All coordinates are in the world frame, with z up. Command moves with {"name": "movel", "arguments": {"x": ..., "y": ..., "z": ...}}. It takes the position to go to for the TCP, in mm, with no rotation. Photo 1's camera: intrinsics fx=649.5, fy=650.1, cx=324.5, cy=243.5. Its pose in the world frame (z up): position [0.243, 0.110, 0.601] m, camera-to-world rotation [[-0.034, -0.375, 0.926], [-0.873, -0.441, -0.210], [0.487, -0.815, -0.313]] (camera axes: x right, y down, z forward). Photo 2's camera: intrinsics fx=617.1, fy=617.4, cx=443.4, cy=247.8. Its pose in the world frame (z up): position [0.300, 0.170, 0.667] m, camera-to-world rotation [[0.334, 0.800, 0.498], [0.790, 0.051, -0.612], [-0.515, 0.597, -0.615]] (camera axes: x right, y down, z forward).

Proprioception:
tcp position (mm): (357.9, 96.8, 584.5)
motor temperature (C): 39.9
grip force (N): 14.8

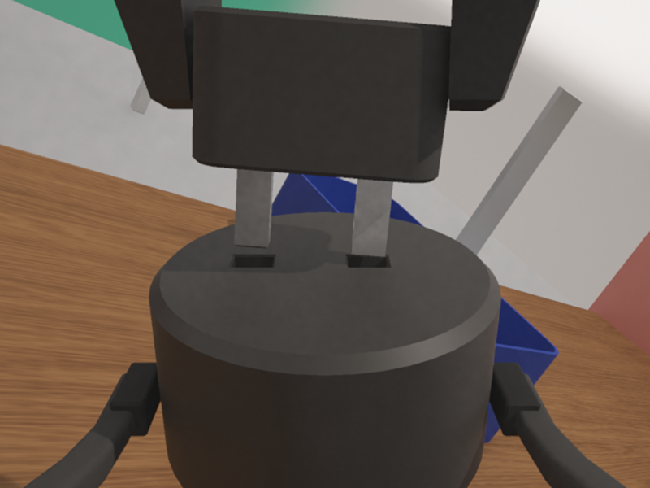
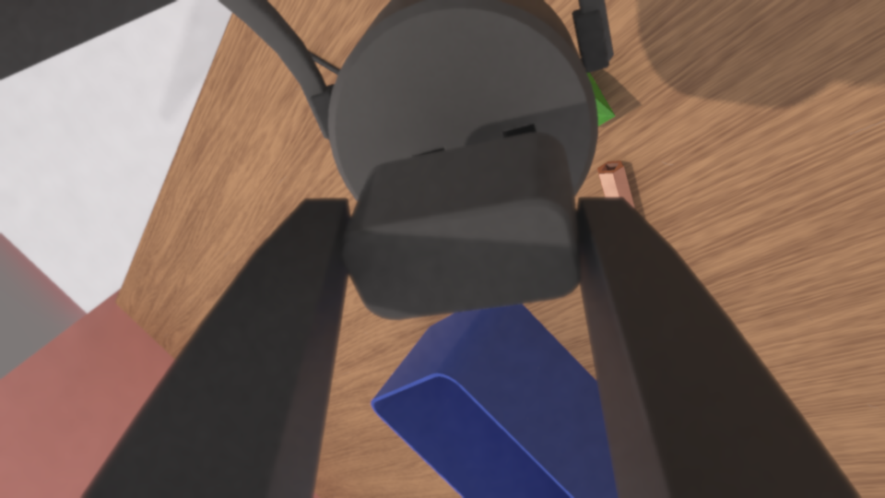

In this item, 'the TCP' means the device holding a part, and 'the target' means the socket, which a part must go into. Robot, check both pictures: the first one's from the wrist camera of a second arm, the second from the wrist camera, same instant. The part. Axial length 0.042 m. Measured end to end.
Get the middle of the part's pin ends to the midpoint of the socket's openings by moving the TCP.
{"name": "movel", "arguments": {"x": 358.0, "y": 95.6, "z": 582.5}}
